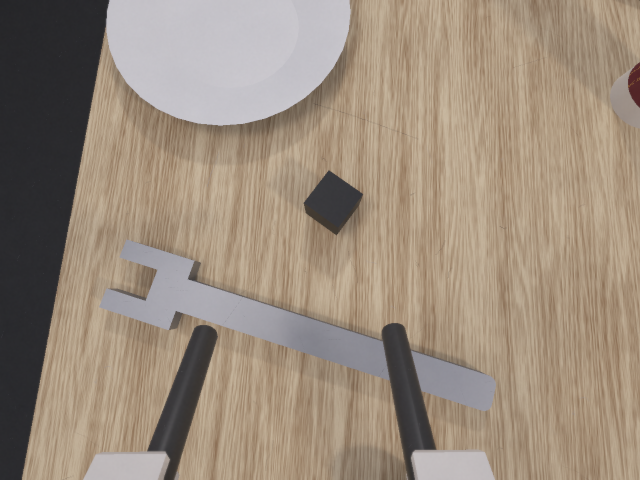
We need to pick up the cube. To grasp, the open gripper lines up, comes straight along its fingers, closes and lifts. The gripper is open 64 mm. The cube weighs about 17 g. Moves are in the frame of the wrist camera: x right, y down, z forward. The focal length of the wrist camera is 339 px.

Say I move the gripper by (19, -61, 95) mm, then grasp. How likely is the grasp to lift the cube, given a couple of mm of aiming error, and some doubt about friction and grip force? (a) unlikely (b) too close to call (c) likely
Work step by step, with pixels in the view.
Open fingertips: (288, 203) and (383, 202)
Their height above the table: 12 mm
Way in: clear.
The fingers overlap it by 24 mm from their tips.
Width at the pads: 36 mm
Once gripped, the pads press on it about 10° from head-on.
Weight: about 17 g
Center of mass: (332, 204)
The pads can hold that.
Answer: c

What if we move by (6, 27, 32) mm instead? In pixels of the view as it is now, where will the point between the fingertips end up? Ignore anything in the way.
(314, 369)

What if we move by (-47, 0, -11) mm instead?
(164, 340)
